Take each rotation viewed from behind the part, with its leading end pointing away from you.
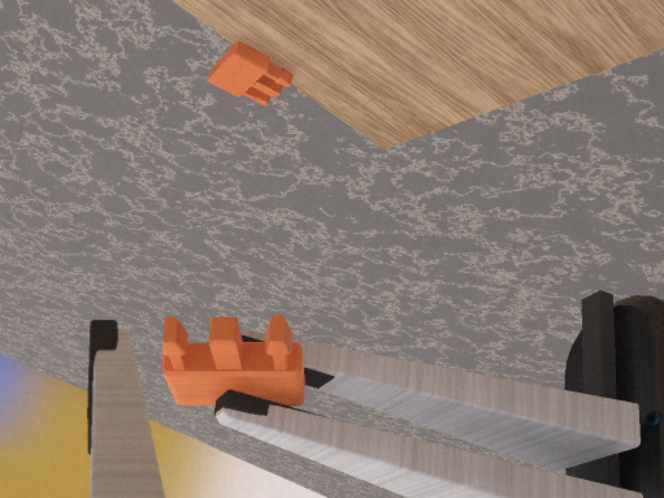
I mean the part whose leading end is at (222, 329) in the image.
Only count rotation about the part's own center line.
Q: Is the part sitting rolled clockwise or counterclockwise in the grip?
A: Clockwise
